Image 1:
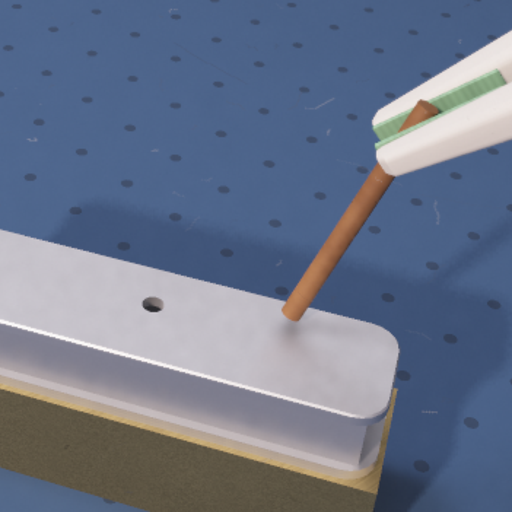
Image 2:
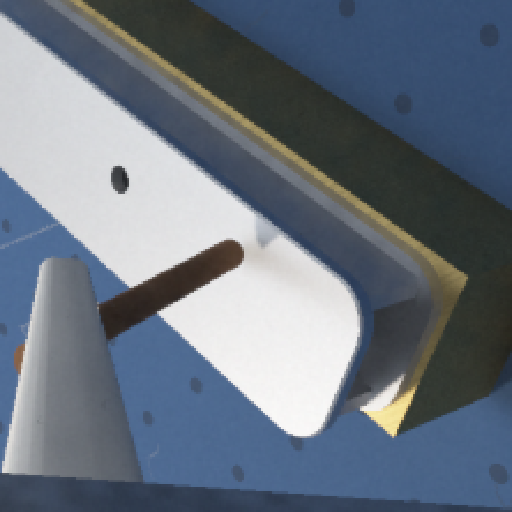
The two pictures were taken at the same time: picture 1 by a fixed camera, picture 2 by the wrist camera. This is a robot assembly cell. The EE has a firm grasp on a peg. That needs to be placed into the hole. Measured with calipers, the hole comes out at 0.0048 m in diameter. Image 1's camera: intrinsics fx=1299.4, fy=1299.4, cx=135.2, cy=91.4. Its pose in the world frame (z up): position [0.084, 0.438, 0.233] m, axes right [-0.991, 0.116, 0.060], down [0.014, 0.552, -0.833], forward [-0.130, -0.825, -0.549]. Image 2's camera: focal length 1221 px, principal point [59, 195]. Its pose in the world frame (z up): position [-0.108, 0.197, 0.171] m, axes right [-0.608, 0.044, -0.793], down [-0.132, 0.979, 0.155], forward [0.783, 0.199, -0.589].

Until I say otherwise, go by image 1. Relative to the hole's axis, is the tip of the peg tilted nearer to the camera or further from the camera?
Nearer

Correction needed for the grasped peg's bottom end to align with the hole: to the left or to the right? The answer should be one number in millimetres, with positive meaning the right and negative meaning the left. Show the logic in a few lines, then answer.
Tip at [290, 313], hole at [153, 304]
Gap along the axis ≈ 2.6 mm
Pushed straight in, it lands at [289, 323]
Its miss has a component of 137.5 px to the right
Scale that way ≈ 4.74 px/mm
Offset = 137.5 / 4.74 = 29.0 mm
Final answer: -29.0

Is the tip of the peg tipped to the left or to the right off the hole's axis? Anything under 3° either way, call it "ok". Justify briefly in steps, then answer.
Tip at [290, 313]
50 mm back along its center line: [413, 128]
If it were straight, that would be at [324, 118]
The difference has a component of 93.4 px to the right
At about 5.31 px/mm, that's 93.4 / 5.31 = 17.6 mm
Its tail end leans asin(17.6 / 50) = 21° that way, so its tip points to the left
Final answer: Left
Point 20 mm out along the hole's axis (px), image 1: [159, 231]
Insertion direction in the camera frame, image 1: [-0.06, 0.83, 0.55]
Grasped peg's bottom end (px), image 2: [230, 253]
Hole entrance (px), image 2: [119, 179]
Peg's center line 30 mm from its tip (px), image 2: [137, 304]
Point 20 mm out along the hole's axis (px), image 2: [21, 198]
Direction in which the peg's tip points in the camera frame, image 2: [0.51, -0.17, 0.84]
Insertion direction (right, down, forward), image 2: [0.79, -0.16, 0.59]
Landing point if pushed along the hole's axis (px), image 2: [243, 250]

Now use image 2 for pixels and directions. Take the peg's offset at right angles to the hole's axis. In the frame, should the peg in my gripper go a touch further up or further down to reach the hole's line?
up

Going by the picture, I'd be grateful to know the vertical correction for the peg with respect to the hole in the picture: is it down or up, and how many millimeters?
Up, 15.0 mm
